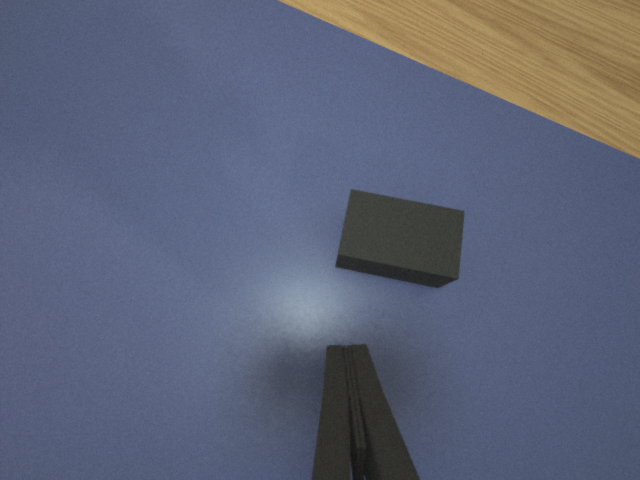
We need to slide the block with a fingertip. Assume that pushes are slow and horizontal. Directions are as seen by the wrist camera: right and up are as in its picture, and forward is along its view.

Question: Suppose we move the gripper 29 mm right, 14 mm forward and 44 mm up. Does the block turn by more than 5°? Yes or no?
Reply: Yes

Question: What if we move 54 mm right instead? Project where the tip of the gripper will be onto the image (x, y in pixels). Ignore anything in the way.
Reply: (494, 367)

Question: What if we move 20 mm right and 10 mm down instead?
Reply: (401, 393)

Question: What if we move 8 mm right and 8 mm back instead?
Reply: (372, 376)

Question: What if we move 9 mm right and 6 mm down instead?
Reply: (372, 383)
